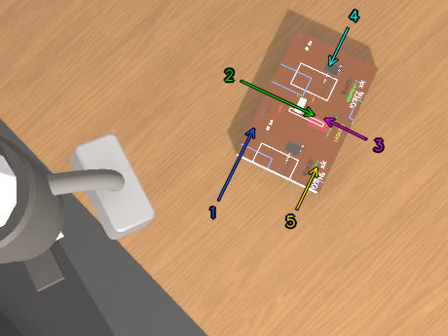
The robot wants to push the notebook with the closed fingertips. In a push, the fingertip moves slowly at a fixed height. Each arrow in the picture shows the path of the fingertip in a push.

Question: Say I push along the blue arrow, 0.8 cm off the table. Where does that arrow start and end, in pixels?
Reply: From [218, 200] to [253, 129]

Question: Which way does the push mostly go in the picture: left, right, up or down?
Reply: up

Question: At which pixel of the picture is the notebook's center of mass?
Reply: [307, 111]

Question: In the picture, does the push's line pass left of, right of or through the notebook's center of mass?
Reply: Left of it

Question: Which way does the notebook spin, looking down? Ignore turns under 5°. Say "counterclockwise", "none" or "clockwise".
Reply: clockwise
